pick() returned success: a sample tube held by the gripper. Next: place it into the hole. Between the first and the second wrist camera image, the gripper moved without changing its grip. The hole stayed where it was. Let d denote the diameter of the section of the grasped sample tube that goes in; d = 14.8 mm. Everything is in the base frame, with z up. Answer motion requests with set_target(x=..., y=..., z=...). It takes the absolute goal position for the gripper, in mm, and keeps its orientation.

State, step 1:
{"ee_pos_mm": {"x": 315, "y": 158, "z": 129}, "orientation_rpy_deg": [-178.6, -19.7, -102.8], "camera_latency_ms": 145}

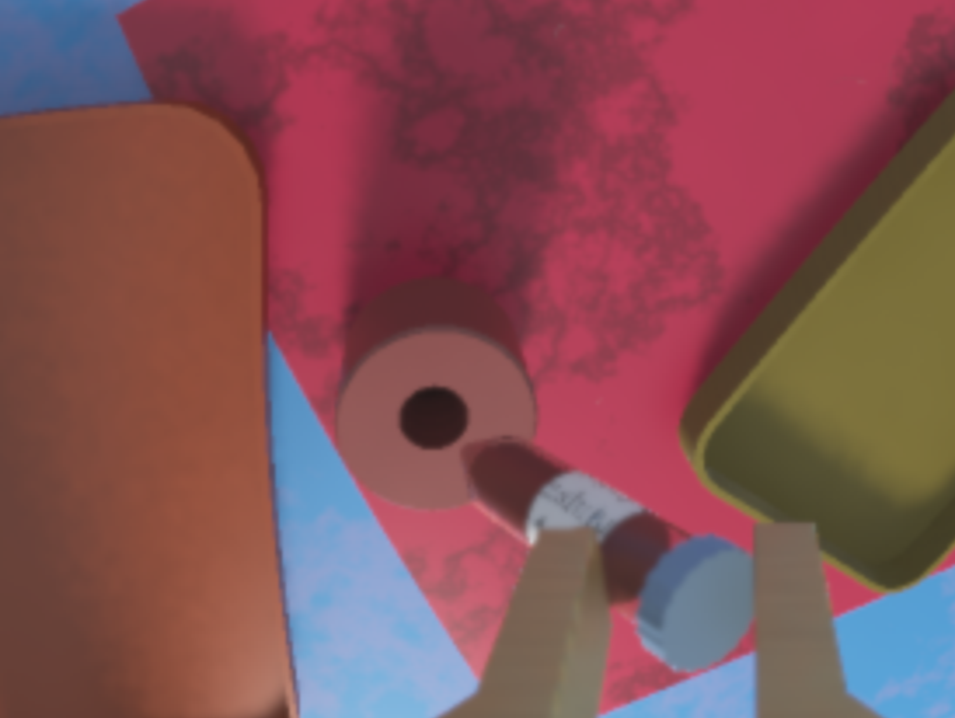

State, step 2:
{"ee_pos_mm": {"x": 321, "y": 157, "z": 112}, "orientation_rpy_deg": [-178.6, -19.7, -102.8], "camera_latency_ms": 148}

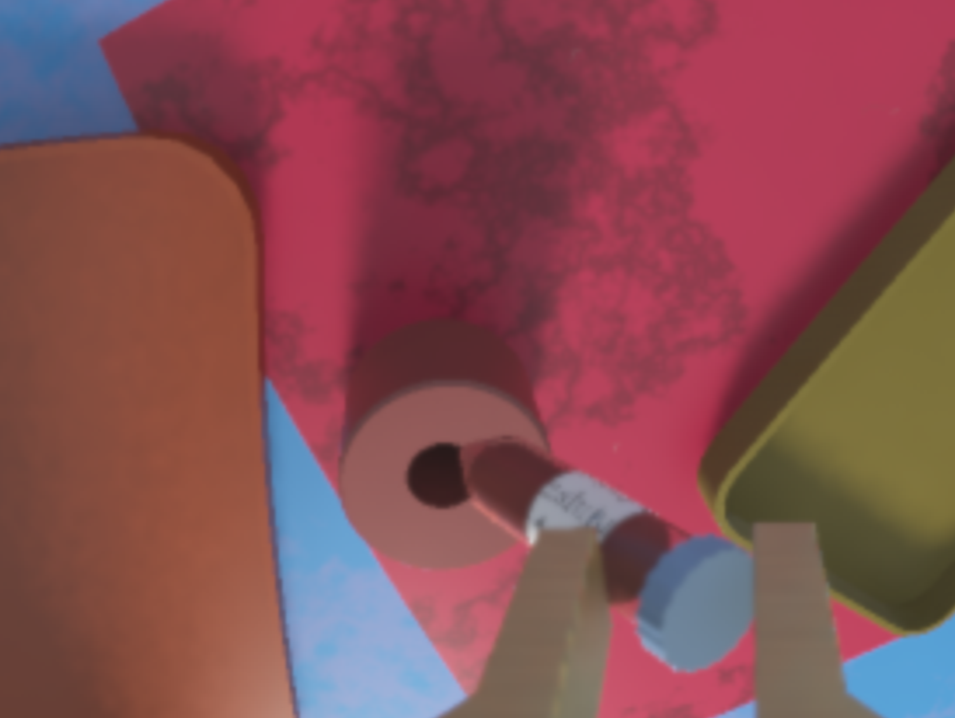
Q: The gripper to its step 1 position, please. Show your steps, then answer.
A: Now at {"x": 321, "y": 157, "z": 112}
Move by {"x": -6, "y": 1, "z": 17}
x: 321 - 6 = 315
y: 157 + 1 = 158
z: 112 + 17 = 129
Answer: set_target(x=315, y=158, z=129)
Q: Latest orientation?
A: [-178.6, -19.7, -102.8]
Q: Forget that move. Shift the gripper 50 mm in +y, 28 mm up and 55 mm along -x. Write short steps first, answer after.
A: Now at {"x": 321, "y": 157, "z": 112}
Move by {"x": -55, "y": 50, "z": 28}
x: 321 - 55 = 266
y: 157 + 50 = 207
z: 112 + 28 = 140
Answer: set_target(x=266, y=207, z=140)
